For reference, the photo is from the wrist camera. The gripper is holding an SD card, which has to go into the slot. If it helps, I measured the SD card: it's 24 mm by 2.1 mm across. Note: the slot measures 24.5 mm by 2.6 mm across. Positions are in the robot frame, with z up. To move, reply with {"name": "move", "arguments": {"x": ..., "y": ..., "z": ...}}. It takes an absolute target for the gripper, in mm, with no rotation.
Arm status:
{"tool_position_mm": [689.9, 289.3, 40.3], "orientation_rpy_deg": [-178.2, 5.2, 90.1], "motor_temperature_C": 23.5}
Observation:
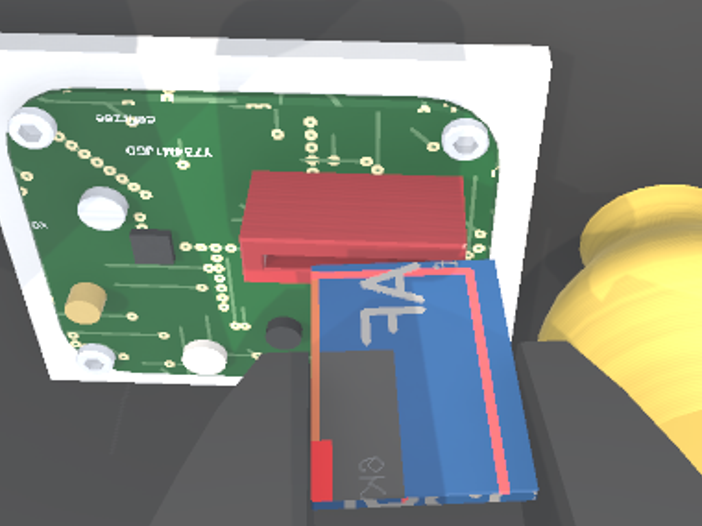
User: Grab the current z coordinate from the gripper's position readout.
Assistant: 40.3
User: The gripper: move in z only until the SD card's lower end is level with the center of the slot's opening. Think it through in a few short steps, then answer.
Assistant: Now at [689.9, 289.3, 40.3]
Move by [0.0, 0.0, -3.6]
x: 689.9 + 0.0 = 689.9
y: 289.3 + 0.0 = 289.3
z: 40.3 - 3.6 = 36.7
Final answer: {"name": "move", "arguments": {"x": 689.9, "y": 289.3, "z": 36.7}}
